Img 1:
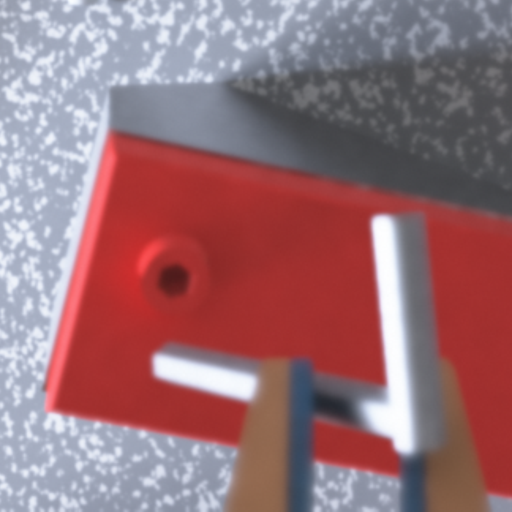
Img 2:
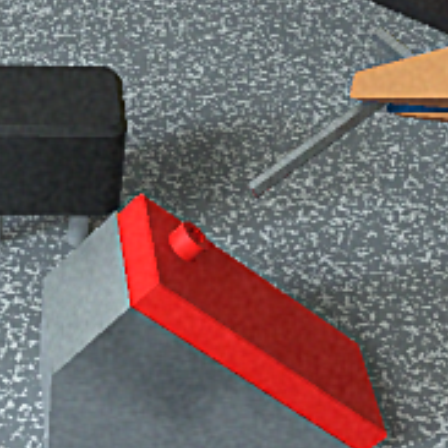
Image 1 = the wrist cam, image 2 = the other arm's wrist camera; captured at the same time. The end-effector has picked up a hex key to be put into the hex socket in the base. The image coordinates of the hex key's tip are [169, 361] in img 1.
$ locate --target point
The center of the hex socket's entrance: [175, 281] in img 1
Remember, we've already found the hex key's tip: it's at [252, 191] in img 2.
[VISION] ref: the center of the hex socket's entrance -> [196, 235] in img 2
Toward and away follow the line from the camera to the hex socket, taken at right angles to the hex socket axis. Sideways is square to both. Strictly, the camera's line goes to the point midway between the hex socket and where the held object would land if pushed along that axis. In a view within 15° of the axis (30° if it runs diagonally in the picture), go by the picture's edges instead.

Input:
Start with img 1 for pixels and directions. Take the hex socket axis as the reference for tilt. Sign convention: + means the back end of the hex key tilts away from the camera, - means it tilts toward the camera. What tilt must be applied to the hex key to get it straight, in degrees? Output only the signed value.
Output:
+13
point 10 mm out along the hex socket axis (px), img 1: [179, 321]
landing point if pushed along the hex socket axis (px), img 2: [196, 241]
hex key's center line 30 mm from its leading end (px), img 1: [371, 408]
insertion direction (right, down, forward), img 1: [-0.14, -0.08, 0.99]
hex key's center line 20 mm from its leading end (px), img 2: [347, 122]
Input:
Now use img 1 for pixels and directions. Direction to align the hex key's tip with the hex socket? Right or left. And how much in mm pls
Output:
right, 1.2 mm
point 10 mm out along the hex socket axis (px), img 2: [236, 199]
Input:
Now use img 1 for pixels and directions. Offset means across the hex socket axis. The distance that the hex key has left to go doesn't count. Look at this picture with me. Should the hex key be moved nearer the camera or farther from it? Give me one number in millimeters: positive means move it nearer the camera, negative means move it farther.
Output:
+1.9 mm
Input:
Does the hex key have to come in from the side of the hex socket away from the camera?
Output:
Yes
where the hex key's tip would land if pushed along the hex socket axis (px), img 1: [164, 302]
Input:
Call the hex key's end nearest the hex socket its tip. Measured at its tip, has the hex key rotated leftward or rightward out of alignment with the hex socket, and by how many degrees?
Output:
Leftward, 25°
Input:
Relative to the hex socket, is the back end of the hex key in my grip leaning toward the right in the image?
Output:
Yes
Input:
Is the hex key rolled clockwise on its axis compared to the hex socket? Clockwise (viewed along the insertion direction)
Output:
no
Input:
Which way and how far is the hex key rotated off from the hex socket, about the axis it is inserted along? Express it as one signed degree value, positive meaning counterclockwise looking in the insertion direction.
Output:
+15°
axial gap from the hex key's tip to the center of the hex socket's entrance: 13.7 mm
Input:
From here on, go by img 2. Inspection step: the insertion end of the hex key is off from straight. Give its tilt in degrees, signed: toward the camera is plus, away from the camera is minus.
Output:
28°
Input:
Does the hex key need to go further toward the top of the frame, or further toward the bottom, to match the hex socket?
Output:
Further toward the top
